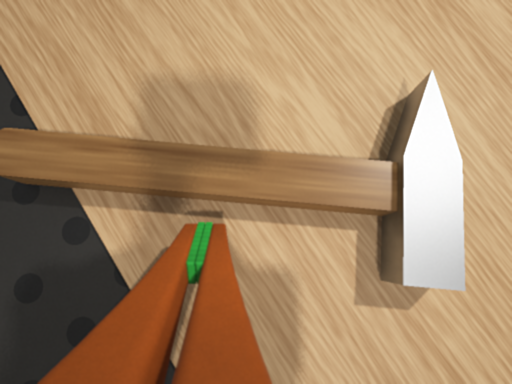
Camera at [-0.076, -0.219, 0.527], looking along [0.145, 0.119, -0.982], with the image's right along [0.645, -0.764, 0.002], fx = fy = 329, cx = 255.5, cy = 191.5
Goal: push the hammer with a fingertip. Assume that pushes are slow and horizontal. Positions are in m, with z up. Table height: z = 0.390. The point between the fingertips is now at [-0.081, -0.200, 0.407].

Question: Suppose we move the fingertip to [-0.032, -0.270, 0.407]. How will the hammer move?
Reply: It slides, and turns counterclockwise by about 30° (seen from above).

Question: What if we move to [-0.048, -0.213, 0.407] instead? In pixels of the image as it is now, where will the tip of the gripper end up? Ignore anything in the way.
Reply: [290, 186]
